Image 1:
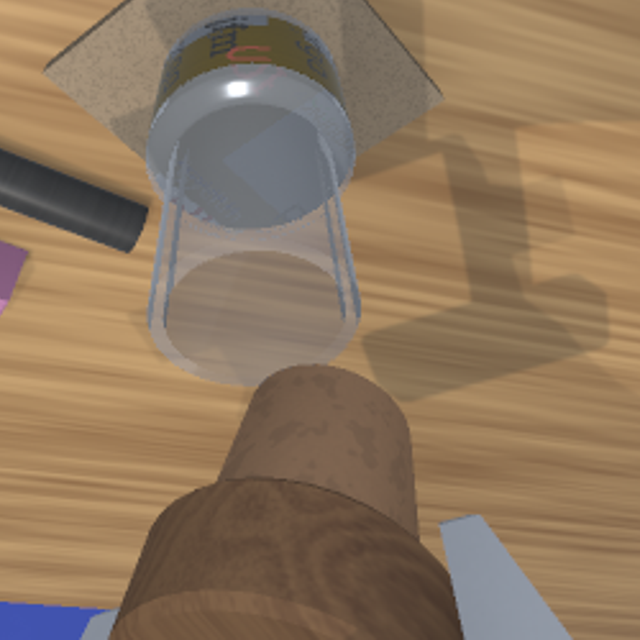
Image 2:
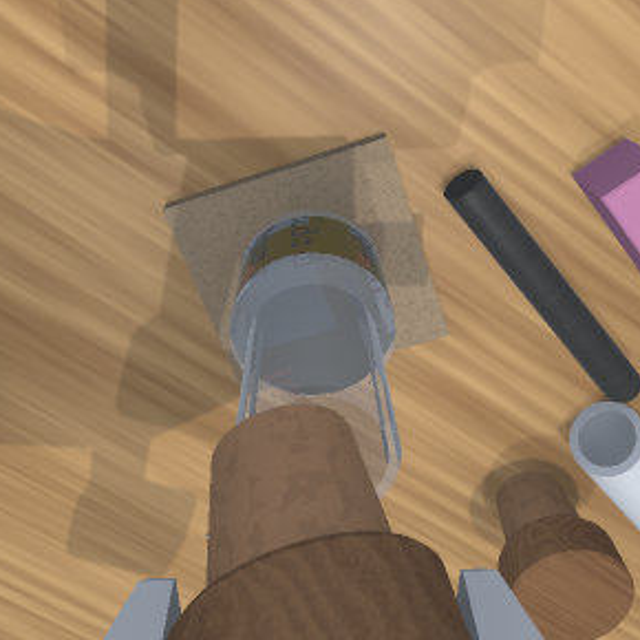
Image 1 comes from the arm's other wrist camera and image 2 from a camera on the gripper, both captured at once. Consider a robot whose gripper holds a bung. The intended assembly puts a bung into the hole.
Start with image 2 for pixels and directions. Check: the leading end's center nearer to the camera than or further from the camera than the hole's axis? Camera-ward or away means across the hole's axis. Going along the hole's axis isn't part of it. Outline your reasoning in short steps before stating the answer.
Image 2: leading end at [282, 451], hole at [316, 457]
Image 1: leading end at [328, 429], hole at [255, 317]
Let g be the gap along the axis, d the offset away from image 2's camera, and s the offset to the right in image 2
s ≈ -6.0 mm
In image 2 it looks -1.0 mm out along the axis: 0.72 g + 0.69 d + 0.02 s = -1.0
In image 1 it looks 15.1 mm out along the axis: 0.78 g - 0.59 d + 0.21 s = 15.1
Solving: g = 11.2 mm, d = -12.9 mm
So: nearer

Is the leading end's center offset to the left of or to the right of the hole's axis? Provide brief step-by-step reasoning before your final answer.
Leading end at [282, 451], hole at [316, 457]
Gap along the axis ≈ 11.2 mm
Pushed straight in, it lands at [284, 400]
Its miss has a component of 32.2 px to the left
Scale that way ≈ 5.33 px/mm
Offset = 32.2 / 5.33 = 6.0 mm
So: left

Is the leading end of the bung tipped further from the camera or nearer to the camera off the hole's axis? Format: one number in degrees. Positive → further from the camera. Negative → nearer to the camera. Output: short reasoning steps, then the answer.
If it were straight, the bung would be seen about 46° from end-on
It's seen about 59° from end-on
Its rear end leans 59 - 46 = 13° further from the camera, so its leading end points nearer to the camera
So: -13

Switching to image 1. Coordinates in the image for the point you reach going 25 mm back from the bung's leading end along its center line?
[295, 634]

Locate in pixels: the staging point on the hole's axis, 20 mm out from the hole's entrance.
[258, 455]

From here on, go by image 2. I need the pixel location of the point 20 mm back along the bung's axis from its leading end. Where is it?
[308, 597]

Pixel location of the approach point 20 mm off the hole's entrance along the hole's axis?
[320, 566]

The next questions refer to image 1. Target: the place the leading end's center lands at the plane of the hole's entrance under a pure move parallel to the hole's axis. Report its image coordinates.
[319, 358]

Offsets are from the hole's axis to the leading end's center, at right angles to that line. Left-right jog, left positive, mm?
9.5 mm

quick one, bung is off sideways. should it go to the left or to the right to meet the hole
to the left
